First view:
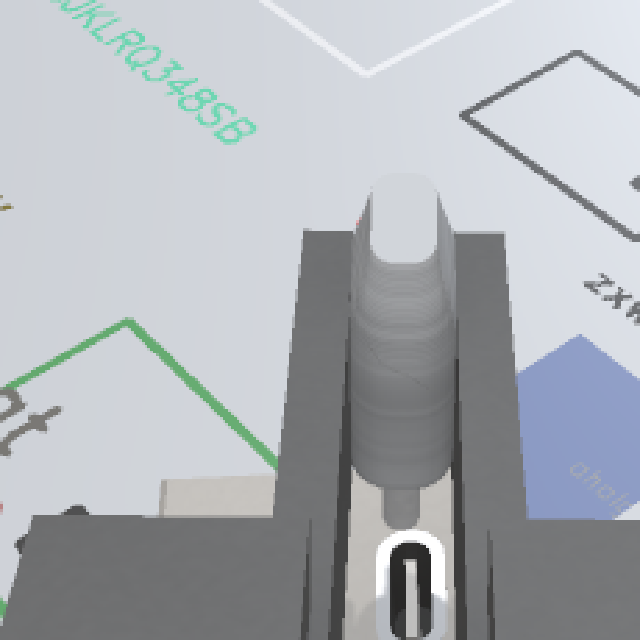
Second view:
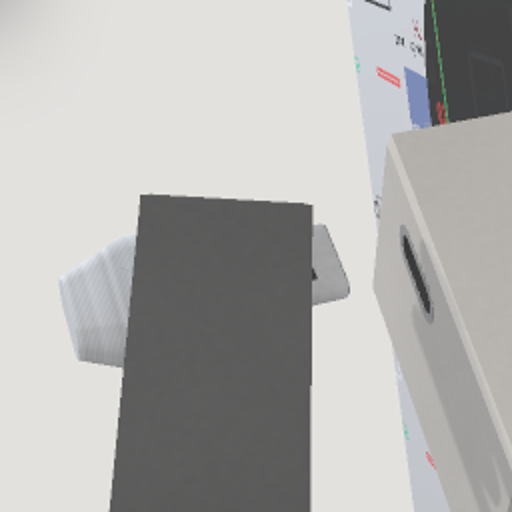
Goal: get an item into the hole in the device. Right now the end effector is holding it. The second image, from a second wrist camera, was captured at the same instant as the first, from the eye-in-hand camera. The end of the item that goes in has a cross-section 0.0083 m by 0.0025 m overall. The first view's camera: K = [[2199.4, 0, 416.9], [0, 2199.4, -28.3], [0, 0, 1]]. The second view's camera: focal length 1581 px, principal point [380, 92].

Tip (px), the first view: [401, 483]
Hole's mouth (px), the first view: [410, 590]
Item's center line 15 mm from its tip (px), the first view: [402, 334]
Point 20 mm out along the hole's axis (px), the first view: [394, 384]
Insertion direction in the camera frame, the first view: [0.05, 0.82, 0.57]
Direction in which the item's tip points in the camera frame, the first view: [-0.01, 0.79, 0.62]
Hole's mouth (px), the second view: [416, 273]
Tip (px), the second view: [336, 259]
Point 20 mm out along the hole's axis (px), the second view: [208, 316]
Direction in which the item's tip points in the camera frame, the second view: [0.93, -0.17, 0.31]
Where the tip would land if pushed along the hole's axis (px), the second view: [405, 245]
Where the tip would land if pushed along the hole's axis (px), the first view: [407, 550]

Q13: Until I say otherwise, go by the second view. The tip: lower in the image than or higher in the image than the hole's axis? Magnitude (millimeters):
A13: 3 mm higher

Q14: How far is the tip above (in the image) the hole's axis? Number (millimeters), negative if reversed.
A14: +3

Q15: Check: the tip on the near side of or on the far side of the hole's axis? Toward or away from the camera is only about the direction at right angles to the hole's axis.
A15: Far side

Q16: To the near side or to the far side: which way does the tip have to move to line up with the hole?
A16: Near side

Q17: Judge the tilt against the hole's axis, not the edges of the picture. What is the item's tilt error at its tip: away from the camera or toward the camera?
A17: The tip is off by 5° away from the camera.

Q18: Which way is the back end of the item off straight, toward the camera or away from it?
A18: Toward the camera, by 5°.

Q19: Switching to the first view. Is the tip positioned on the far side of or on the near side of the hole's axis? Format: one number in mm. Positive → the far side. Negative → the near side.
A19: +4

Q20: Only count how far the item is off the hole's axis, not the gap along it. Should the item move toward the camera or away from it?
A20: toward

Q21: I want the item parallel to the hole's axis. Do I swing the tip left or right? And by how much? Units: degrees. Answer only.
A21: 3 deg right
